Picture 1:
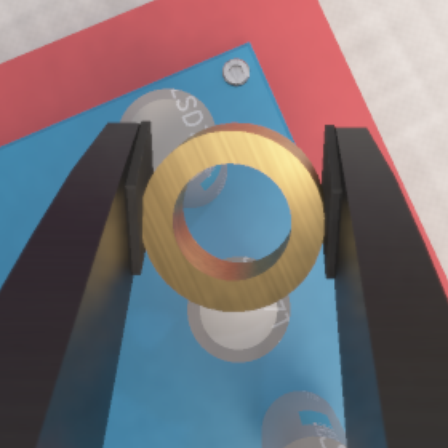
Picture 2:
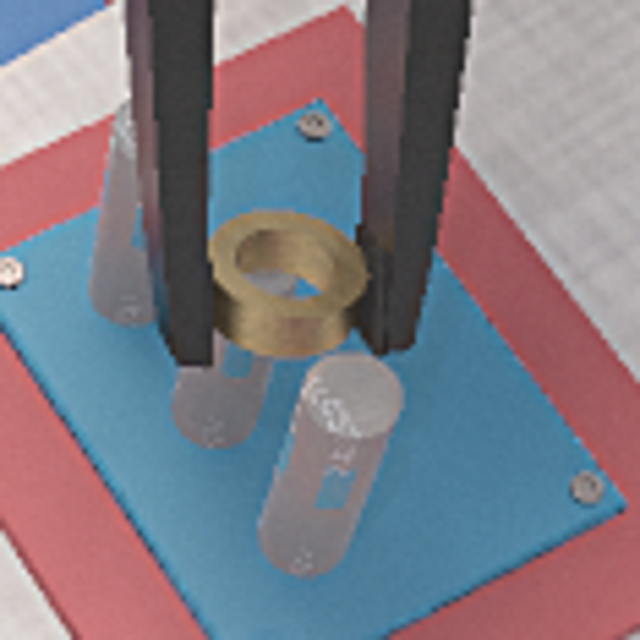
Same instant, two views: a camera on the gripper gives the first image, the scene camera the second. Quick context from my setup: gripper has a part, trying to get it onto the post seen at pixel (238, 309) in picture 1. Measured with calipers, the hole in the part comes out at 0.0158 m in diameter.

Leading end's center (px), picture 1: (238, 208)
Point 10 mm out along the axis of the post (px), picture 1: (237, 313)
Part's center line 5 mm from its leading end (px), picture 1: (234, 216)
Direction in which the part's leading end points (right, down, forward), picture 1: [0.07, -0.10, 0.99]
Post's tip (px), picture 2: (255, 251)
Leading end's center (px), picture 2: (277, 304)
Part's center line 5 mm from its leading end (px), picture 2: (283, 279)
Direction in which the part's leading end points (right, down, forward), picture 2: [-0.07, 0.66, 0.75]
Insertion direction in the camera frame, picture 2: [-0.01, 0.41, 0.91]
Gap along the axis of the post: 7 mm
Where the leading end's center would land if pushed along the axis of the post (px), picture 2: (269, 330)
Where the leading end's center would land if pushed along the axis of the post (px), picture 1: (239, 211)

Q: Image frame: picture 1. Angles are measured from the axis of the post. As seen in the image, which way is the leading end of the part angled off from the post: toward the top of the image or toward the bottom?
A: top

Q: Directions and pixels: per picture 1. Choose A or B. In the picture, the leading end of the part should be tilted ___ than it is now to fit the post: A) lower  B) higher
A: A

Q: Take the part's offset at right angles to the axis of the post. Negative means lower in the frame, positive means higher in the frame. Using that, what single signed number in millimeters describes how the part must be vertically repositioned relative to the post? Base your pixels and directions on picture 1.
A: -14 mm

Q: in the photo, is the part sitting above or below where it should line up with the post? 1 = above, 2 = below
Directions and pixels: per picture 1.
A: 1

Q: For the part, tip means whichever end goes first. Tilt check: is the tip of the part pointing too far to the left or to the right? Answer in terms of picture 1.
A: right

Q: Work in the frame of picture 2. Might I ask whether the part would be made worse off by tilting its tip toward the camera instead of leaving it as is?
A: Yes

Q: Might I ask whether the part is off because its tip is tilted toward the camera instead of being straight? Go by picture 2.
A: Yes

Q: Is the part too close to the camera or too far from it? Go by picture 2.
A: Too close

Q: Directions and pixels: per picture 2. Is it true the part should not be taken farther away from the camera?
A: No
